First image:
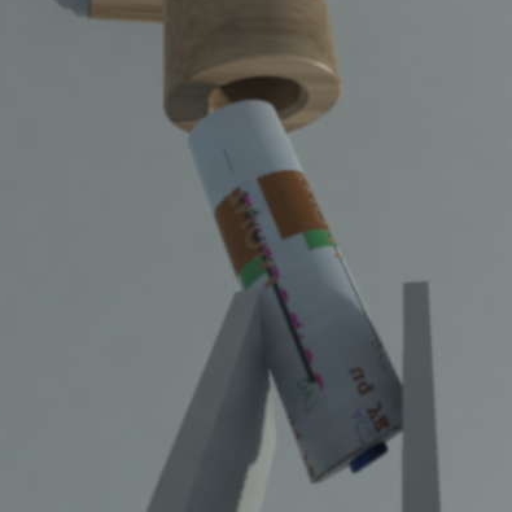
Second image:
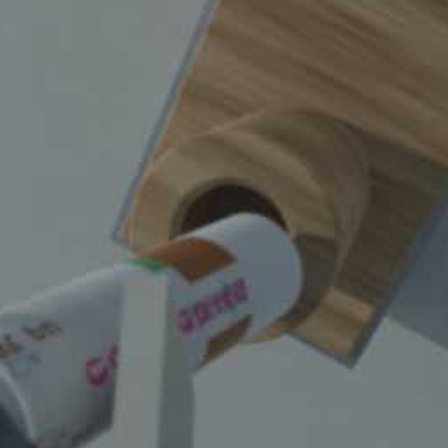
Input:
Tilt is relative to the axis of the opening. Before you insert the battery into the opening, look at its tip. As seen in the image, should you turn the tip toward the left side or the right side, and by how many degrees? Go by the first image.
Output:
The right side, 15 degrees
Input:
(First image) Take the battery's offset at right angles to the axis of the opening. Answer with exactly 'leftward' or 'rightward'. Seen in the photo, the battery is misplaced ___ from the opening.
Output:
leftward
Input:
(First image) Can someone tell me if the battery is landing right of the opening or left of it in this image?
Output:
It's landing left of it.
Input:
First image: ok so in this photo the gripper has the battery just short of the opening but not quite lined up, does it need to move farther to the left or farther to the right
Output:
farther to the right
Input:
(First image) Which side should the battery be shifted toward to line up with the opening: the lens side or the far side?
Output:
the far side
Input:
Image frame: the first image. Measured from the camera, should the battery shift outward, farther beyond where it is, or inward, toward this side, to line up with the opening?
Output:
Outward
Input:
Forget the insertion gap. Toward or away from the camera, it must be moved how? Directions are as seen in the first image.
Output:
Away from the camera
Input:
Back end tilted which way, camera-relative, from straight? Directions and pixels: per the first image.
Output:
Toward the camera.
